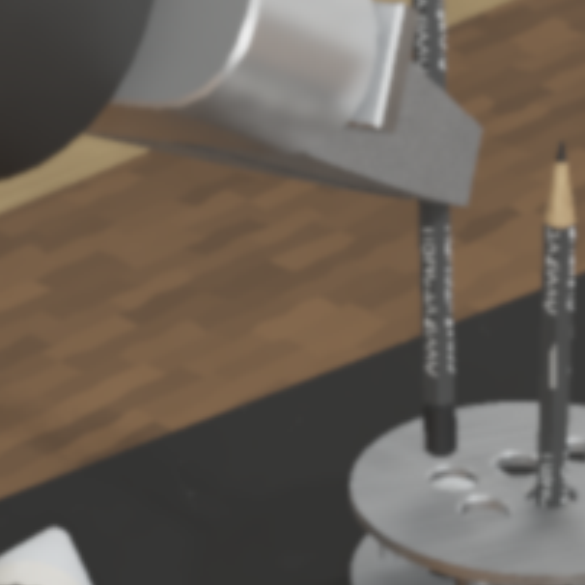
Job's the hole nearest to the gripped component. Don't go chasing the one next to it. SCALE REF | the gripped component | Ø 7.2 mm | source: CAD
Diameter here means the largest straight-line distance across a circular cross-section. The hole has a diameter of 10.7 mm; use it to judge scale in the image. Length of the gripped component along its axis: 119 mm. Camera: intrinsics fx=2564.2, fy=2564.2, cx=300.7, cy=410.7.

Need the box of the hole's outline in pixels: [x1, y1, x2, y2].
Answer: [428, 466, 477, 489]

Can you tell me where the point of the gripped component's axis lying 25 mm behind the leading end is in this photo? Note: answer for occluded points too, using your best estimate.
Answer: (437,341)

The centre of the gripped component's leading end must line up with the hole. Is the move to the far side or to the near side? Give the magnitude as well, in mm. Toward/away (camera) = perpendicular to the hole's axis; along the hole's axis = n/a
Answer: 3.2 mm to the far side

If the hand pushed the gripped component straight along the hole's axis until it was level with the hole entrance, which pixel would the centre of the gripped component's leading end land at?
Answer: (440,484)

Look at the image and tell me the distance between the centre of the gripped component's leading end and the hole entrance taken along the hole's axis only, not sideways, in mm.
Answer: 7.5

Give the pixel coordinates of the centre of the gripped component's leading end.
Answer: (441,453)

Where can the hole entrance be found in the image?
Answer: (452,477)

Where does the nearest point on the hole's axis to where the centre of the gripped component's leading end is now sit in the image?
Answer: (453,446)

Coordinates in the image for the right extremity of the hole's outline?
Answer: (477,477)

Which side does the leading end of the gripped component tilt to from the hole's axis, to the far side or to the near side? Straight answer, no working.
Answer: near side

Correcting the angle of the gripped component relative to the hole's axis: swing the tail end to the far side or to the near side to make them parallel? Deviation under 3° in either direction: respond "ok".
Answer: near side

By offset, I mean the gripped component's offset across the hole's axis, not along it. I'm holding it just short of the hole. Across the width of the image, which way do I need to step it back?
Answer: To the right.

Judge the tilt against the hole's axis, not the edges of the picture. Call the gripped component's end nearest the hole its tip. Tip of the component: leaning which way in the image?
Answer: Right

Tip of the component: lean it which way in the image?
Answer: Left

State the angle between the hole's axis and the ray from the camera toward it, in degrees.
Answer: 62

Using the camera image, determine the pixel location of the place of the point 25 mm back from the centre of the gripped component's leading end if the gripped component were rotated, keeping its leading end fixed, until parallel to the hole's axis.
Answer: (441,347)
